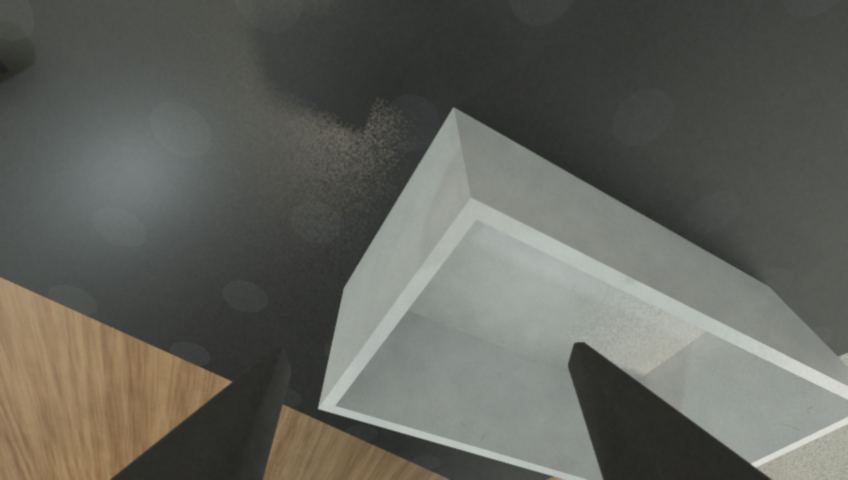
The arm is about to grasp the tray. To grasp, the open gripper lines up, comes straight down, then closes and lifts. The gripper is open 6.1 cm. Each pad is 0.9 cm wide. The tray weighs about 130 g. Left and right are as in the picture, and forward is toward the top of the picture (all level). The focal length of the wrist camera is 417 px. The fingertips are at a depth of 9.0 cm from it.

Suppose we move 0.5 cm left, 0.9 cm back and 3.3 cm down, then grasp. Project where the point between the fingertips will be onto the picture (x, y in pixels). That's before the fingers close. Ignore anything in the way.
[408, 284]

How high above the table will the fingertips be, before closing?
3.9 cm

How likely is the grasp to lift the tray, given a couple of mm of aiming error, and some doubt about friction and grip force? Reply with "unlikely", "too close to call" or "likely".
likely

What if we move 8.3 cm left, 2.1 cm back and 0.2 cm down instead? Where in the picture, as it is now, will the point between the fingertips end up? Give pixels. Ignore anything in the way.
[93, 405]

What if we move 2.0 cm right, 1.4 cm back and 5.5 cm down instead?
[484, 250]

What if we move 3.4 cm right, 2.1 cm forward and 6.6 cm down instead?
[535, 140]

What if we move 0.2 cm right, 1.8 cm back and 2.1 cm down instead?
[433, 336]

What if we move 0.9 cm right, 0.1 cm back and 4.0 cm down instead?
[458, 247]

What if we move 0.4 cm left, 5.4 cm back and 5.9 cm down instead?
[415, 322]

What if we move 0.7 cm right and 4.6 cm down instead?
[449, 231]
